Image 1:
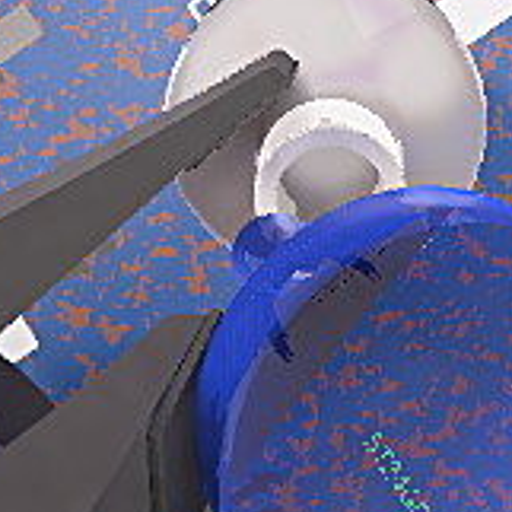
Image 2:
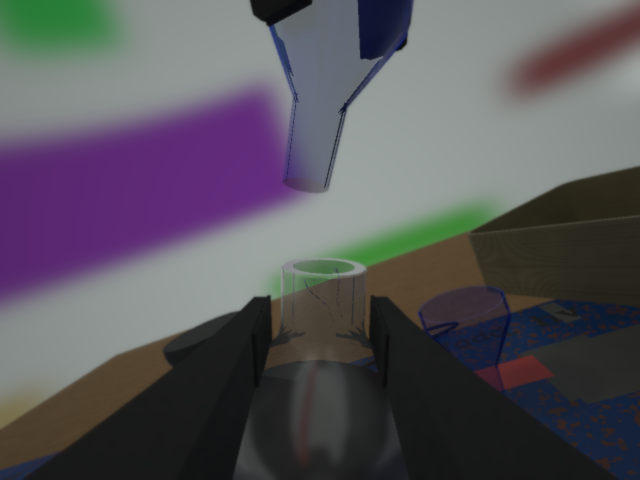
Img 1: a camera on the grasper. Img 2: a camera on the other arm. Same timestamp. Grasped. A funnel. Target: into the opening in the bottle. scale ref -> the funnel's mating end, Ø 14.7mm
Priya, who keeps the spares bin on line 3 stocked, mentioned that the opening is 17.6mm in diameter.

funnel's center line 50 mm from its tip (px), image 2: [336, 12]
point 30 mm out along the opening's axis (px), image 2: [326, 157]
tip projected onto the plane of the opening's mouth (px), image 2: [304, 270]
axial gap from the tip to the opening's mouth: 22.3 mm
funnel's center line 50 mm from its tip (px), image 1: [418, 406]
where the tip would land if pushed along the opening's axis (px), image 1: [278, 201]
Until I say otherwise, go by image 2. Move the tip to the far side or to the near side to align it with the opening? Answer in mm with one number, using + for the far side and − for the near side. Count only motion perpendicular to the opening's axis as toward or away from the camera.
6.1
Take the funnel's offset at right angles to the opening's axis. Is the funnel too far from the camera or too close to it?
Too close to the camera, by 6.1 mm.
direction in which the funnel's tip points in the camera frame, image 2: [-0.17, 0.98, -0.13]
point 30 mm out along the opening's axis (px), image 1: [334, 275]
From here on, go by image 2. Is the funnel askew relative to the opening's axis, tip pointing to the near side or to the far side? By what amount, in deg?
near side, 16°
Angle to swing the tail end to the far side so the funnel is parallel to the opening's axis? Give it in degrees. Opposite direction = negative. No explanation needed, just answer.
-16
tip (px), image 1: [273, 254]
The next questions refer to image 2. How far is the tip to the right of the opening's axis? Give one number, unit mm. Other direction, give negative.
-5.4
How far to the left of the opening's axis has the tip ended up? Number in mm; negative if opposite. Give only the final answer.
5.4
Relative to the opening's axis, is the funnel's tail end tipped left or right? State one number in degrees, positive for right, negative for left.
8
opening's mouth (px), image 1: [331, 199]
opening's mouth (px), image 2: [324, 266]
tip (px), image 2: [305, 185]
